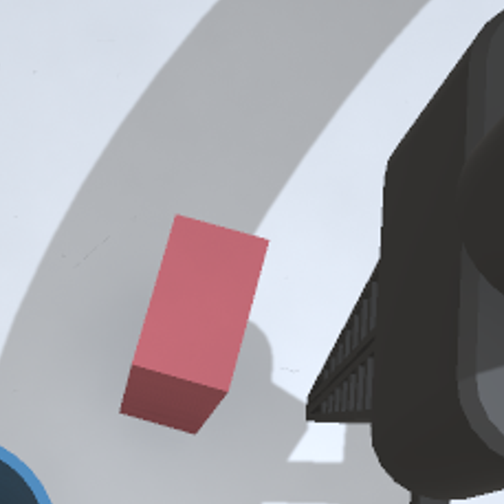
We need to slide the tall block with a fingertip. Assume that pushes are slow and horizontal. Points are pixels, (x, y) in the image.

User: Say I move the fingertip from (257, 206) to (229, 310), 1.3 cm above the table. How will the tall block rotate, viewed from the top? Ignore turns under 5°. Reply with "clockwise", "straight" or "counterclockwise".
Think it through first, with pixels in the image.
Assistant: In the image, it goes mostly down.
The center of mass is at (186, 335). Projected to the push's height, it's at (178, 353).
The push's line passes right of the center of mass.
Pushing down, right of the center of mass, turns it clockwise.
Answer: clockwise
